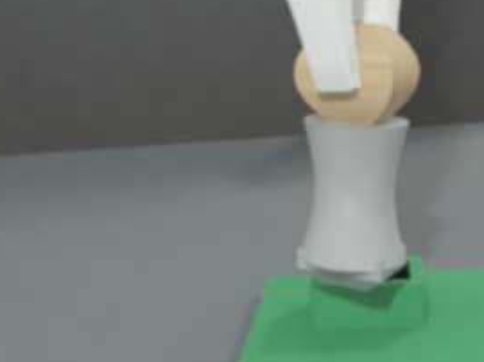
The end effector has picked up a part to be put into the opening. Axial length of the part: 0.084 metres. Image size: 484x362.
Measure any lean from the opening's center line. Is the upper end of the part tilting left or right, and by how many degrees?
Right, 4.7 degrees

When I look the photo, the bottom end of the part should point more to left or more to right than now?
right

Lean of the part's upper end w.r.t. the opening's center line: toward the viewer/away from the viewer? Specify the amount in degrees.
Toward, 0.1°

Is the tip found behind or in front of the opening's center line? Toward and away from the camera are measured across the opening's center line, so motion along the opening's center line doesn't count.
In front

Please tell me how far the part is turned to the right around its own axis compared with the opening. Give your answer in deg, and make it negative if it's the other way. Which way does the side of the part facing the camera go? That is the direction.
-22.6

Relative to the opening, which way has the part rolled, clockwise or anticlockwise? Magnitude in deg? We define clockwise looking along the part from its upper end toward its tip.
Clockwise, 22.6°

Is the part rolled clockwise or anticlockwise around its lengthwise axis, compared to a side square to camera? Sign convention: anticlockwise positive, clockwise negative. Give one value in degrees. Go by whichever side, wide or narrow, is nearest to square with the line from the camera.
-23.7

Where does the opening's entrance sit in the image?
[367, 270]

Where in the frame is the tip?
[351, 281]

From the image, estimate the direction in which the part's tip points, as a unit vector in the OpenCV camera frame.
[-0.02, 1.00, 0.09]

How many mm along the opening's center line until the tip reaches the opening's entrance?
4 mm

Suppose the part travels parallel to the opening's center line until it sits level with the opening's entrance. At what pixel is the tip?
[352, 294]
